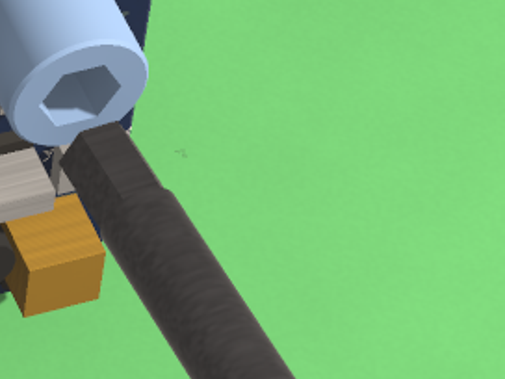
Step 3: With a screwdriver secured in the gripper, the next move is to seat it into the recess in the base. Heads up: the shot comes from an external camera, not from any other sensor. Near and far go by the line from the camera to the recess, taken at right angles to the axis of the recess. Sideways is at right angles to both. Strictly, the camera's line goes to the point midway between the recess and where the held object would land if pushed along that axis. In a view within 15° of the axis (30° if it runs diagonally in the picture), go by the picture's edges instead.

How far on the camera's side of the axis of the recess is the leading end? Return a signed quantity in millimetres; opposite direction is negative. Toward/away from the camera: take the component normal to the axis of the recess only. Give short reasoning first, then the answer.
Leading end at (93, 147), recess at (80, 96)
Gap along the axis ≈ 3.4 mm
Pushed straight in, it lands at (80, 123)
Its miss has a component of 24.4 px farther from the camera
Scale that way ≈ 6.05 px/mm
Offset = 24.4 / 6.05 = 4.0 mm
=> -4.0
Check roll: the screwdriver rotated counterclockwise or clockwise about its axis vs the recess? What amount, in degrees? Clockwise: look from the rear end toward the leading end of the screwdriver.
0°
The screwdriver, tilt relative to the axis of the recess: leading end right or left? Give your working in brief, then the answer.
Leading end at (93, 147)
20 mm back along its center line: (185, 290)
If it were straight, that would be at (171, 297)
The difference has a component of 15.8 px right
At about 10.61 px/mm, that's 15.8 / 10.61 = 1.5 mm
Its rear end leans asin(1.5 / 20) = 4° that way, so its leading end points left
=> left
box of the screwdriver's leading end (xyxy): [62, 122, 123, 172]
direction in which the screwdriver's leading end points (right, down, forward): [-0.36, -0.72, 0.59]
